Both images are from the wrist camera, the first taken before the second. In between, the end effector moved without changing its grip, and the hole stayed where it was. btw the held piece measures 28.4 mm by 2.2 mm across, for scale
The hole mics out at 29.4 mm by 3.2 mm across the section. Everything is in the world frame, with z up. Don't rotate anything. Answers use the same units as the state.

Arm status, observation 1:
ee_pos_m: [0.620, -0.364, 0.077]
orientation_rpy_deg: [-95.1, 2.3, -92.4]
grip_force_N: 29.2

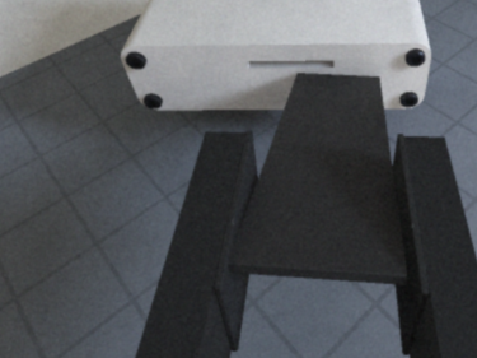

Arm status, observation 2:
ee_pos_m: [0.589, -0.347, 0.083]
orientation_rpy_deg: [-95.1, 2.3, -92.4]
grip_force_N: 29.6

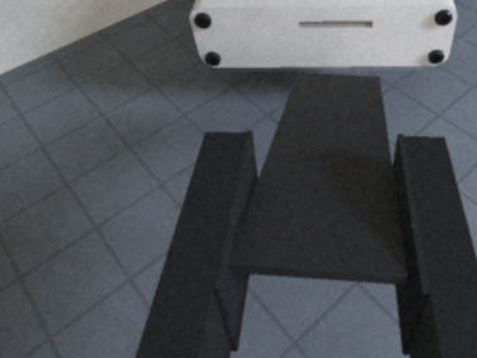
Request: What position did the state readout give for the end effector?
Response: [0.589, -0.347, 0.083]
